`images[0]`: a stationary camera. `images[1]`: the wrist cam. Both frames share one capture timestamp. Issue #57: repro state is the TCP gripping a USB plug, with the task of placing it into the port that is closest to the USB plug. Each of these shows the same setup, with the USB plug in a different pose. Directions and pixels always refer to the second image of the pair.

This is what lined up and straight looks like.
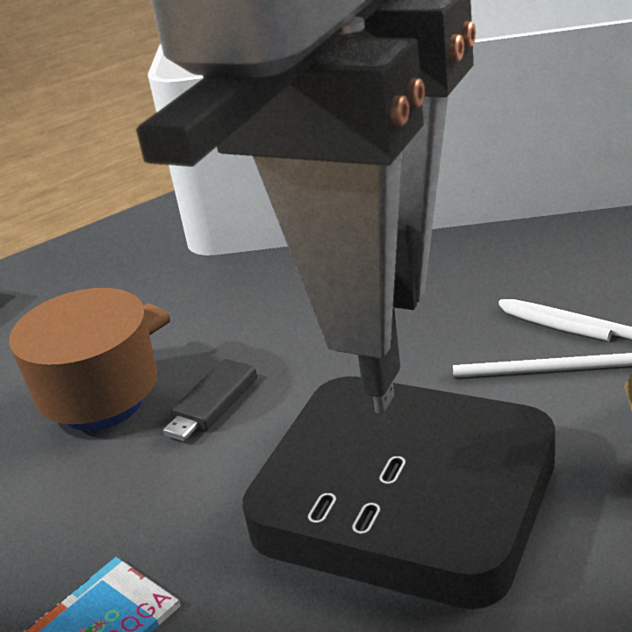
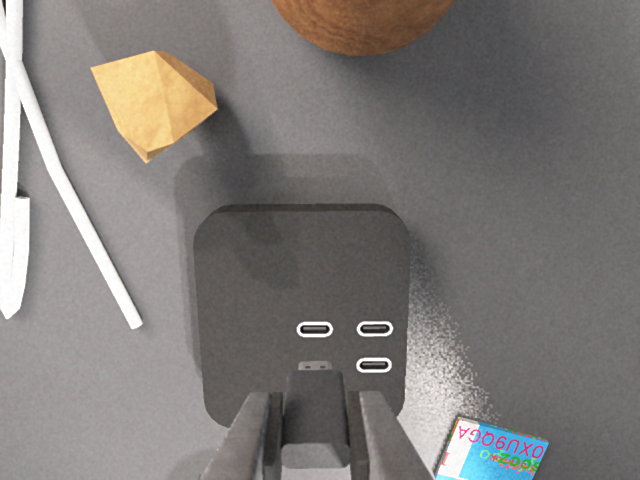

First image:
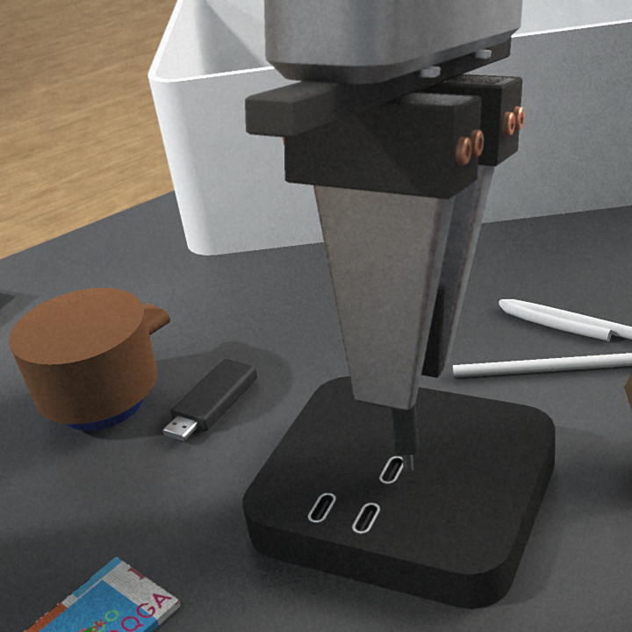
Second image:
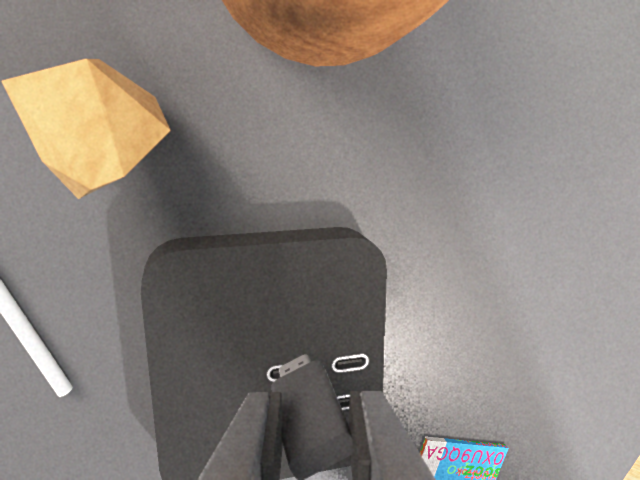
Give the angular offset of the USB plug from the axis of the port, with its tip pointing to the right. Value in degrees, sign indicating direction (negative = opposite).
+3
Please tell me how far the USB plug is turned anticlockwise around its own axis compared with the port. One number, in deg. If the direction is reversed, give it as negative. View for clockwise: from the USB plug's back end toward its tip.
+24
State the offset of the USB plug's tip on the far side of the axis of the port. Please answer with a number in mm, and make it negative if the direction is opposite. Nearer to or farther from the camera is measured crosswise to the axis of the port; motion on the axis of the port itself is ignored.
-4
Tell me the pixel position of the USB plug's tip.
(294, 363)
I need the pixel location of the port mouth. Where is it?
(286, 372)

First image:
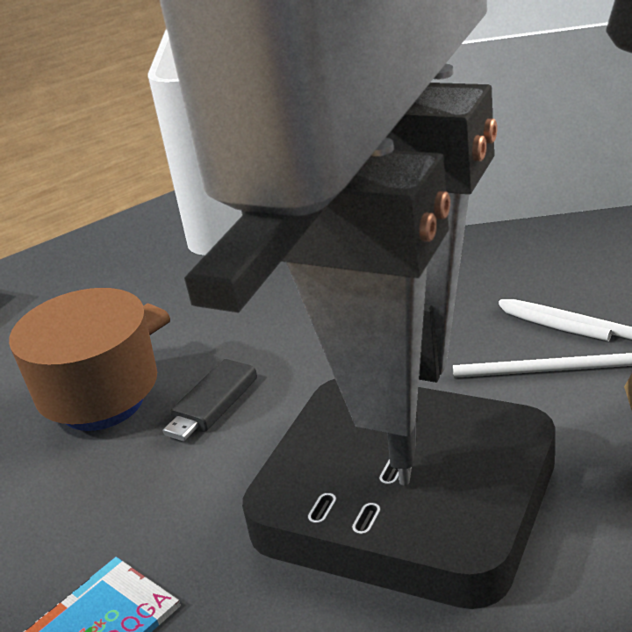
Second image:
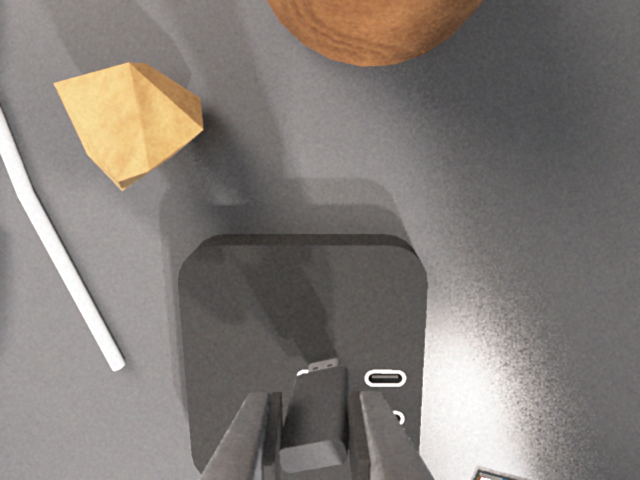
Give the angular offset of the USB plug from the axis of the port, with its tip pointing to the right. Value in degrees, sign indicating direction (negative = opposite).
+3
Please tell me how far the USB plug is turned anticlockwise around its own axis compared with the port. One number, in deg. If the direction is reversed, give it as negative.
+15
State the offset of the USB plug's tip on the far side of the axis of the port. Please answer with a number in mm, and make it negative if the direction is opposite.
-5
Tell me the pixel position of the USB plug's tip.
(324, 364)
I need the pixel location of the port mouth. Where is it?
(316, 377)
